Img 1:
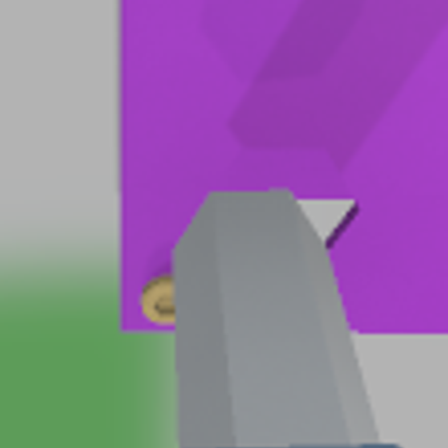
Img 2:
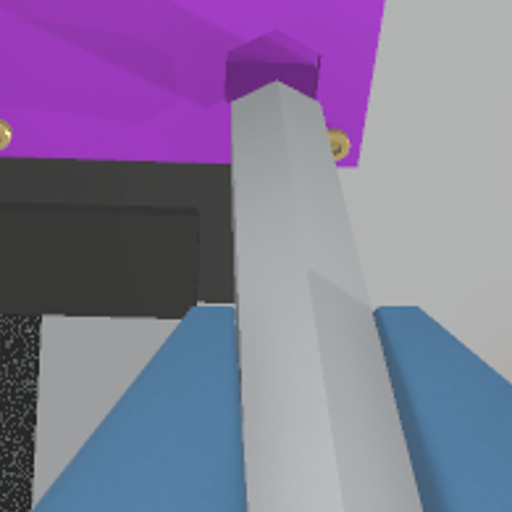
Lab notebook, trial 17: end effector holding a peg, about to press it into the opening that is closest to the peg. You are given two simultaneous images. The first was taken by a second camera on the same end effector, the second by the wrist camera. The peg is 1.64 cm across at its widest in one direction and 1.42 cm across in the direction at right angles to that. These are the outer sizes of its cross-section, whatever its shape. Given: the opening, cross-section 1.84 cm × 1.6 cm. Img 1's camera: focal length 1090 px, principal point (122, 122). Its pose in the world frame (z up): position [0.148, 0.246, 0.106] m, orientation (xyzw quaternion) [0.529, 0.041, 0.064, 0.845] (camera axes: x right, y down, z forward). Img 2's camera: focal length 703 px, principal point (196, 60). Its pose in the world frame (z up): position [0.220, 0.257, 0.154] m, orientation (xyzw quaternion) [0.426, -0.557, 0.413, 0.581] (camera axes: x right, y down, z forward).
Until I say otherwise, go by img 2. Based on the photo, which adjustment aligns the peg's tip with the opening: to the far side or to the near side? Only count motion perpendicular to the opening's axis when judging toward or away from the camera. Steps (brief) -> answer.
Img 2: tip at (274, 124), opening at (271, 78)
Img 1: tip at (249, 249), opening at (279, 210)
Let g be the gap along the axis, d the offset away from img 2's camera, and s the offset to the right in img 2
s ≈ -1.1 mm
In img 2 it looks 7.4 mm out along the axis: 0.47 g + 0.88 d + 0.01 s = 7.4
In img 1 it looks 3.3 mm out along the axis: 0.52 g - 0.02 d + 0.85 s = 3.3
Solving: g = 8.3 mm, d = 4.0 mm
Answer: Near side

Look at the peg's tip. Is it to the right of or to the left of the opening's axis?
Left

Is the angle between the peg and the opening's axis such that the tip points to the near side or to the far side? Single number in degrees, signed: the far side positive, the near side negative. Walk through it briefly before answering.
If it were straight, the peg would be seen about 32° from end-on
It's seen about 33° from end-on
Its back end leans 33 - 32 = 1° to the far side, so its tip points to the near side
Answer: -1

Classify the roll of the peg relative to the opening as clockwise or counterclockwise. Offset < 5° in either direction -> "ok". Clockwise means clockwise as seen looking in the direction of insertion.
ok
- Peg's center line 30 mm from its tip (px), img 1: (278, 440)
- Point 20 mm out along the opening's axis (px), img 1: (305, 315)
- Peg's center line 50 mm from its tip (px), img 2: (310, 394)
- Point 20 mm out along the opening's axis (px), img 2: (285, 141)
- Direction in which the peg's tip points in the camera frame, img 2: [0.03, -0.46, 0.89]
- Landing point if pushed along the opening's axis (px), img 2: (269, 99)
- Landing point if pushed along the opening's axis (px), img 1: (241, 210)
